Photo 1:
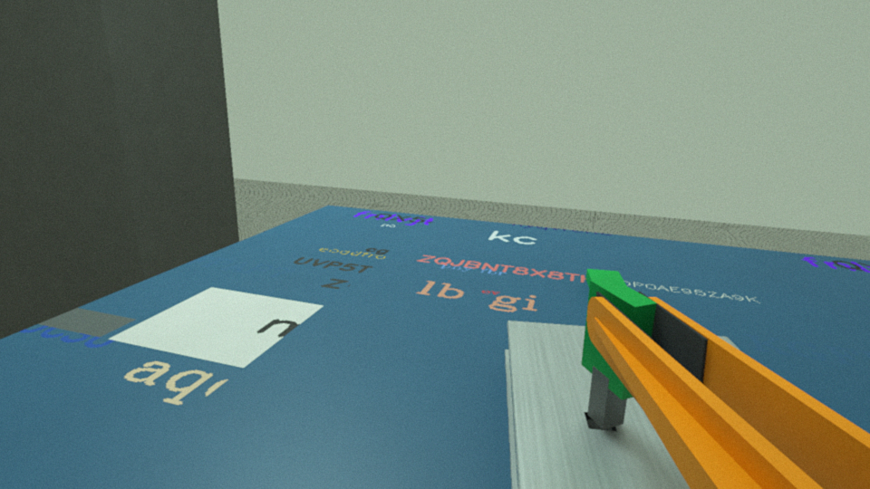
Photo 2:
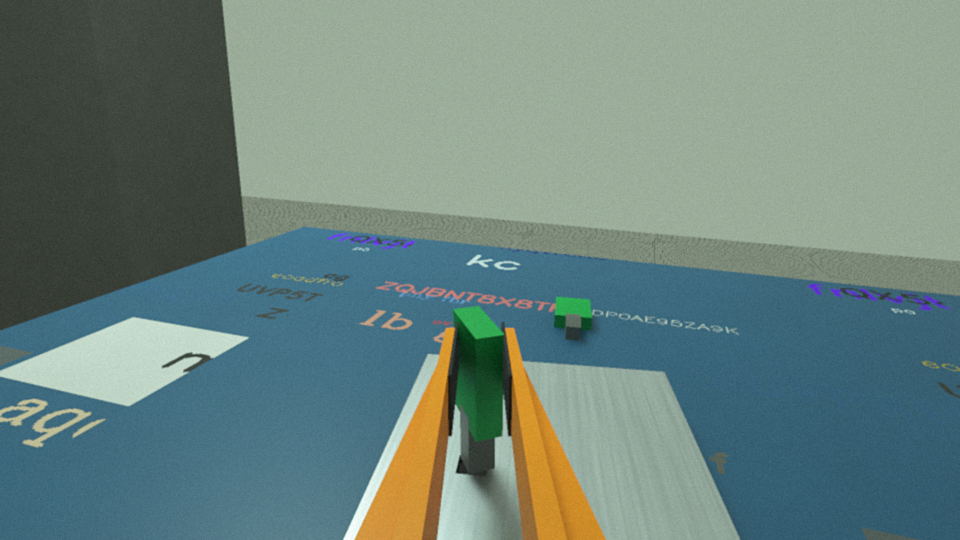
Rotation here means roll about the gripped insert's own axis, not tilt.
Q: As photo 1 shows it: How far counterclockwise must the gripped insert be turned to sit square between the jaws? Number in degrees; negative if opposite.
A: -19
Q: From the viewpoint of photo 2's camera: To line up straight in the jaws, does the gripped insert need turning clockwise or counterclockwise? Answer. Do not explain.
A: clockwise
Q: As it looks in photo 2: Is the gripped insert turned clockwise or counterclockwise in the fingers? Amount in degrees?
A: 19° counterclockwise
